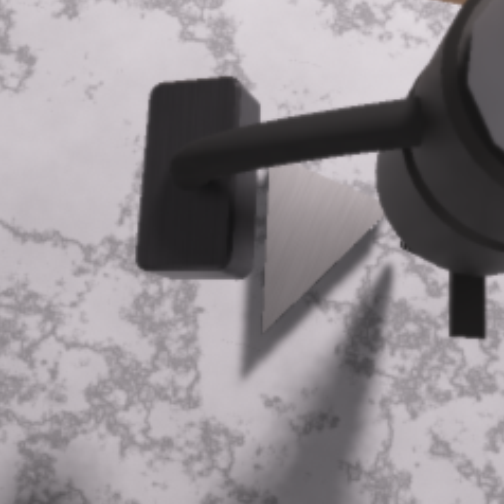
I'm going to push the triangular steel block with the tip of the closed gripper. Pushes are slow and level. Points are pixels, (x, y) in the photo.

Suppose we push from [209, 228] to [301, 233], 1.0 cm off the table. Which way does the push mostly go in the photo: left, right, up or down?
right

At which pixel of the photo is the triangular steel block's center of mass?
[306, 233]

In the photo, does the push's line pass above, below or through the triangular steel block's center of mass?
Through it

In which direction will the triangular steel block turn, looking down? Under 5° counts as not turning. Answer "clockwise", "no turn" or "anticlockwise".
no turn
